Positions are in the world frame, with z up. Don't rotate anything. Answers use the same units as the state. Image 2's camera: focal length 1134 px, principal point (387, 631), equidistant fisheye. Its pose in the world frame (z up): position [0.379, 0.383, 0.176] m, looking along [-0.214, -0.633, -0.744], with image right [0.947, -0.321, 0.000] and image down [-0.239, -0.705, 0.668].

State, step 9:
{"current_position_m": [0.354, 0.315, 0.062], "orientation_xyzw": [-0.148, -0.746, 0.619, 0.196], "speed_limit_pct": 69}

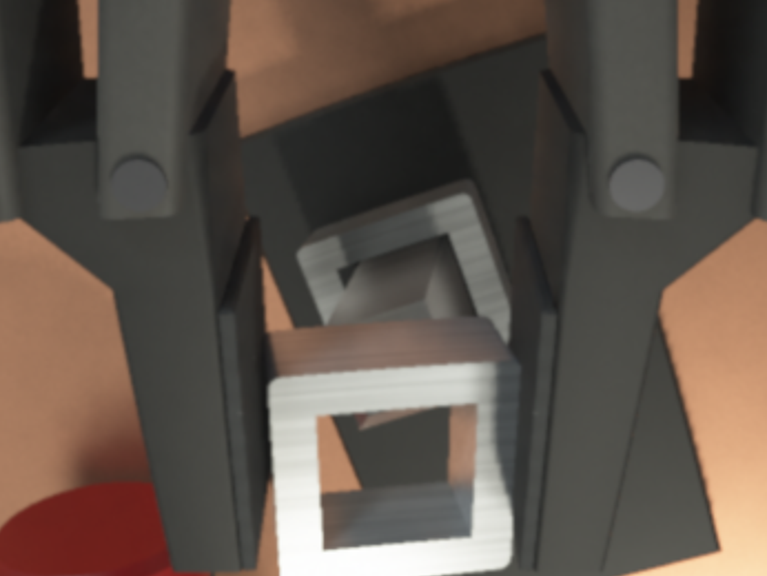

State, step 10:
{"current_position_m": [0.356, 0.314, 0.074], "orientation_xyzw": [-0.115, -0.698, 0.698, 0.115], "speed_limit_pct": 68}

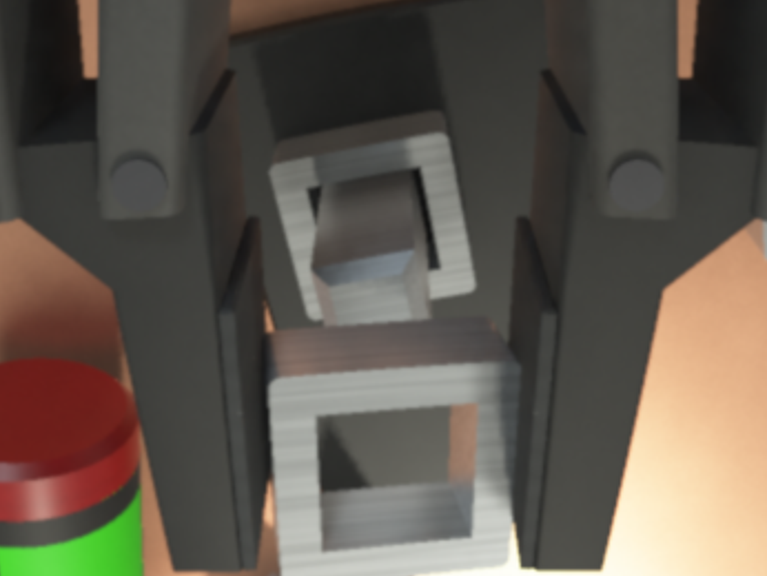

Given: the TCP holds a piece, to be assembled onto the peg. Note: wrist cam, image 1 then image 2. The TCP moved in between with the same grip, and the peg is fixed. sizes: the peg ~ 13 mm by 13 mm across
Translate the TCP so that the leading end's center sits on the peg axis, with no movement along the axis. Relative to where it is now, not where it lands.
[0.001, 0.006, 0.000]

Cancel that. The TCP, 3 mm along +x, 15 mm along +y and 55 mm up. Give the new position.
[0.359, 0.329, 0.129]
